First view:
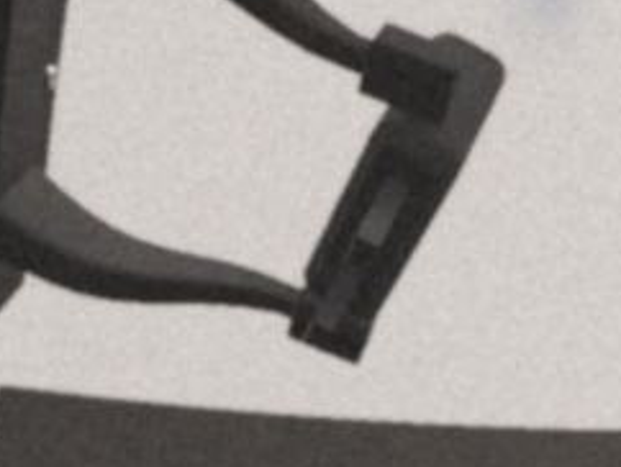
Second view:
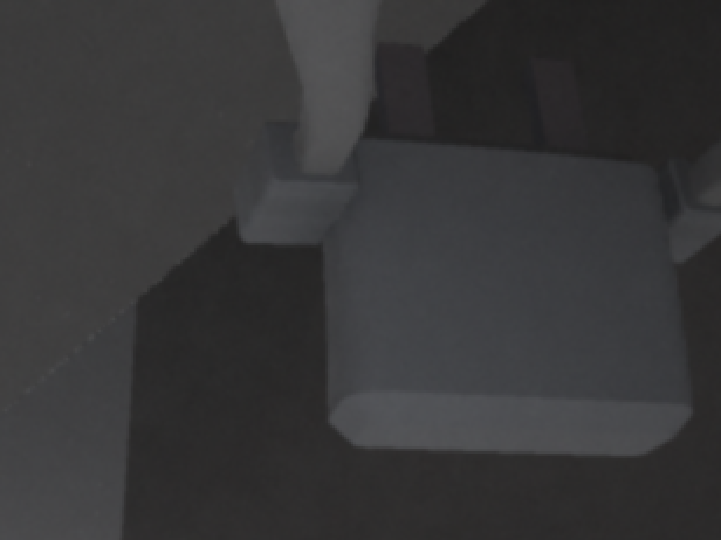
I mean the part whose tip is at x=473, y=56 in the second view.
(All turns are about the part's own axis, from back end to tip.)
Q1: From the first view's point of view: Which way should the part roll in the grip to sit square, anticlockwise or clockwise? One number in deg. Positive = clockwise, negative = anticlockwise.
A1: -8

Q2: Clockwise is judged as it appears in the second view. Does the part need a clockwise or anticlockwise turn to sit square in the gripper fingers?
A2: clockwise

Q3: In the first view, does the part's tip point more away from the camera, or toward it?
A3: toward

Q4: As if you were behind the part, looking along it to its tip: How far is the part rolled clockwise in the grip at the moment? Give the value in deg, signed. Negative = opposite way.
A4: -8

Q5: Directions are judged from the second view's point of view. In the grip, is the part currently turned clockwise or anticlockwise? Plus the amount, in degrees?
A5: 8 deg anticlockwise
